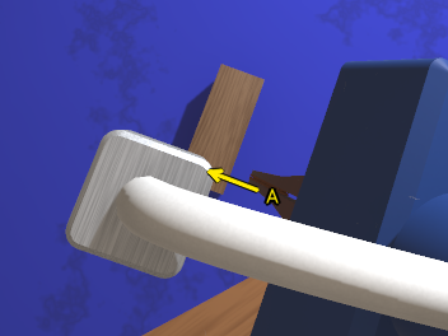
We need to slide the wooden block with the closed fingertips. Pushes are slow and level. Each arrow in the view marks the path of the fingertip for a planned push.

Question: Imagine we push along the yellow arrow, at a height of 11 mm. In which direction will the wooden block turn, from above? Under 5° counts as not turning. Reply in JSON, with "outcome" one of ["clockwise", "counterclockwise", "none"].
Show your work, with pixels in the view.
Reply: The push goes from (256, 189) to (210, 172).
In the view, it goes mostly left.
The center of mass is at (223, 128).
The push's line passes below the center of mass.
Pushing left, below the center of mass, turns it clockwise.
Answer: {"outcome": "clockwise"}
